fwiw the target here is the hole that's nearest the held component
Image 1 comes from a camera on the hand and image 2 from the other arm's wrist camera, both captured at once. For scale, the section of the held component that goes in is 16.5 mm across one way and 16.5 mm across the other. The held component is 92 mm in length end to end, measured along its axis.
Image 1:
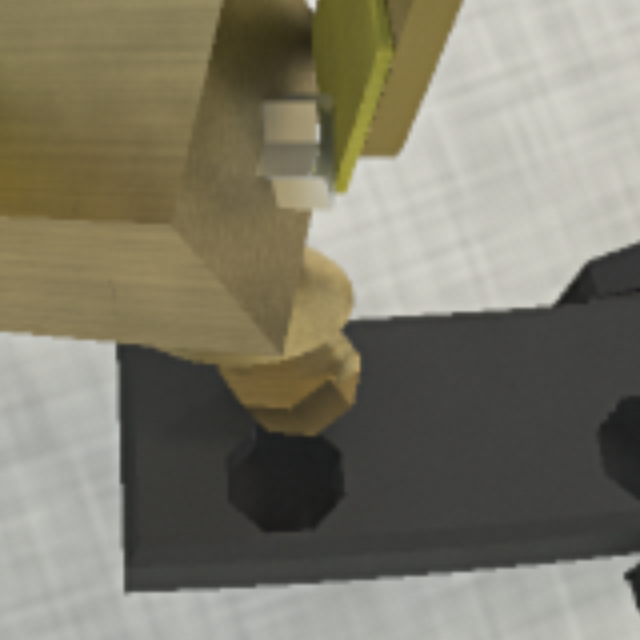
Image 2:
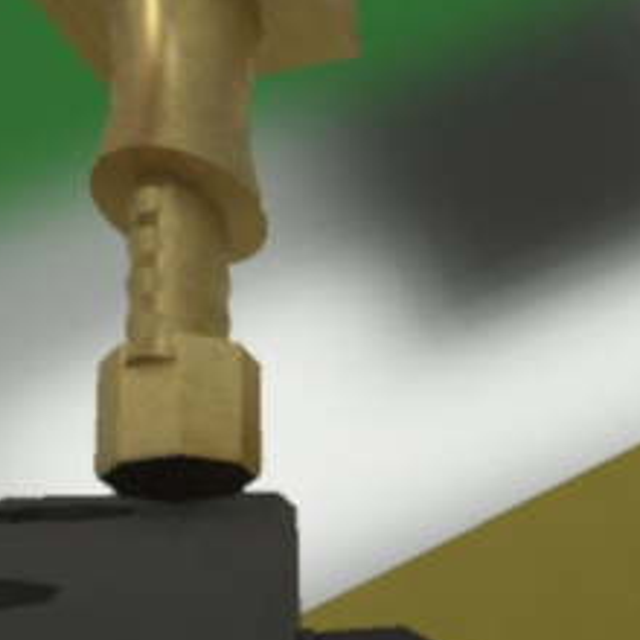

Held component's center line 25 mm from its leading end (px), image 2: (180, 262)
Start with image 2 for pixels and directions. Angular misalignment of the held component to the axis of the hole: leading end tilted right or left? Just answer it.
Left
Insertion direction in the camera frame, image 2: [0.02, 0.98, -0.18]
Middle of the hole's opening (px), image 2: (57, 513)
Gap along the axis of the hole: 3 mm
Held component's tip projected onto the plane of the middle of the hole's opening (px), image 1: (302, 391)
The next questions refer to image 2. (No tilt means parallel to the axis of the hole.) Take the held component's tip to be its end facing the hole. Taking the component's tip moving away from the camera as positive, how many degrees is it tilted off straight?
-22°
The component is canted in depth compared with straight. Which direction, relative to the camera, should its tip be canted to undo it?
Away from the camera
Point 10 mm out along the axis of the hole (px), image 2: (58, 417)
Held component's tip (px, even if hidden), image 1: (304, 382)
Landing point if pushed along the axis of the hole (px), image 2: (178, 514)
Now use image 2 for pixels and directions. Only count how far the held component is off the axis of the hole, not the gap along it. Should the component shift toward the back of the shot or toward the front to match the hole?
Toward the back
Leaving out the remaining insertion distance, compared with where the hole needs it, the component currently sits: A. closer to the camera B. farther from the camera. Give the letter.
A
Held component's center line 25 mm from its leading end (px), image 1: (249, 317)
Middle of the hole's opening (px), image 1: (285, 476)
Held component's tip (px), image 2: (178, 479)
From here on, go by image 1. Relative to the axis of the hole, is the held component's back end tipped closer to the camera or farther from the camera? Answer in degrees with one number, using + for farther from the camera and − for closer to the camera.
-7
